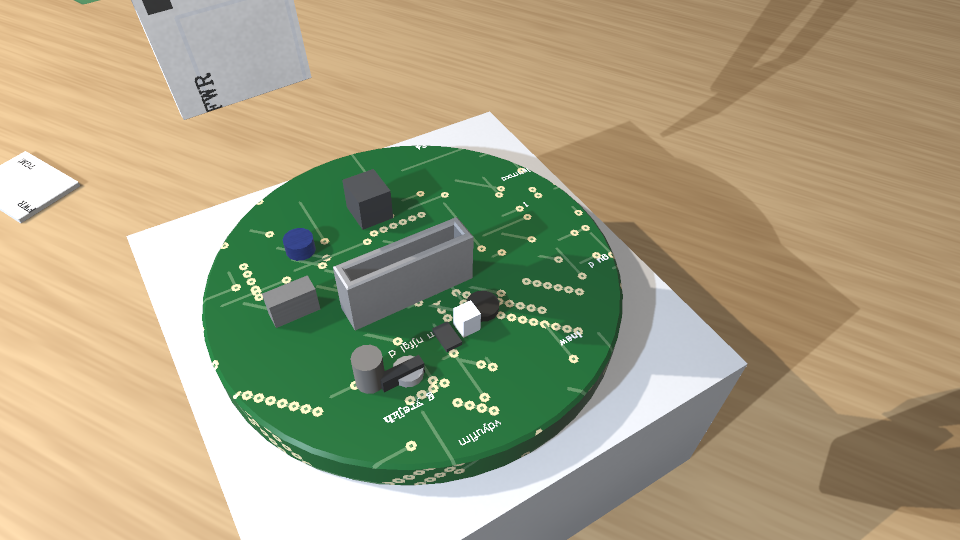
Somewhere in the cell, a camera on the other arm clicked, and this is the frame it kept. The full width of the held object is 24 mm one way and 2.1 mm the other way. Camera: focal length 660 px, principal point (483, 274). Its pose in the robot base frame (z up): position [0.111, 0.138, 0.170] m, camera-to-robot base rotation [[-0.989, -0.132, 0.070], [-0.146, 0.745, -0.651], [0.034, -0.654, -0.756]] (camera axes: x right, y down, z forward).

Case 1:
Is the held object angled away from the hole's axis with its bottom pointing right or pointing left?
right
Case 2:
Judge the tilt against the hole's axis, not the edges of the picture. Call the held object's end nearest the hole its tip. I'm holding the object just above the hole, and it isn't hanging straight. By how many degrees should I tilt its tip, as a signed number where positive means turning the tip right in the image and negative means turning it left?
-2°
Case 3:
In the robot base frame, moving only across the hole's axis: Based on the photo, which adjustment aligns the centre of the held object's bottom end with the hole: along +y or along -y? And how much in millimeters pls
+y, 6.8 mm
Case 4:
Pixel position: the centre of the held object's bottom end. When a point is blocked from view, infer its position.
(248, 96)
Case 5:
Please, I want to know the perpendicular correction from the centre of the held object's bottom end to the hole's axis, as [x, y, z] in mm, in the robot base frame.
[-29.1, 6.8, 0.0]
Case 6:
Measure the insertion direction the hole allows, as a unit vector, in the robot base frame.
[0.00, 0.00, -1.00]
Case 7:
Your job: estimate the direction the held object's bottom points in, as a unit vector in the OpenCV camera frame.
[0.00, 0.63, 0.78]
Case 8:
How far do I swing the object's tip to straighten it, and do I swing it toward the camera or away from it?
2°, toward the camera
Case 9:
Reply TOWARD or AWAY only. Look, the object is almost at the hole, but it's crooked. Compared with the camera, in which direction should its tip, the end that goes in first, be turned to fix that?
TOWARD
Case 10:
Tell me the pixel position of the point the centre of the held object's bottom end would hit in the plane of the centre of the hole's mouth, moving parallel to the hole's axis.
(279, 210)
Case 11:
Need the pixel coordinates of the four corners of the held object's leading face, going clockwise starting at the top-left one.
(180, 114), (307, 72), (311, 78), (184, 120)
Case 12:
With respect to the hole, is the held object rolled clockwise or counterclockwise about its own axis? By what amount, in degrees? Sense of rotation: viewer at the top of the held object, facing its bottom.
0 degrees
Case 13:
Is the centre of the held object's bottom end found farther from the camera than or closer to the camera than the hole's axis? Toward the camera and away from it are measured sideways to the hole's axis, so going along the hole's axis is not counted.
farther
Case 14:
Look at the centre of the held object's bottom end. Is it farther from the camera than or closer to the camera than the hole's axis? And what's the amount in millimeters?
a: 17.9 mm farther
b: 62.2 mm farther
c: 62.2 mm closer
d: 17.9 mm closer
a
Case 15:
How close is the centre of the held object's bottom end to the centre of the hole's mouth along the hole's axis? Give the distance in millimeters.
28.7 mm
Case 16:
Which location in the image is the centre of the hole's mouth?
(404, 250)
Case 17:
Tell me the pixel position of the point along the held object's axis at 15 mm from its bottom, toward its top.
(223, 19)
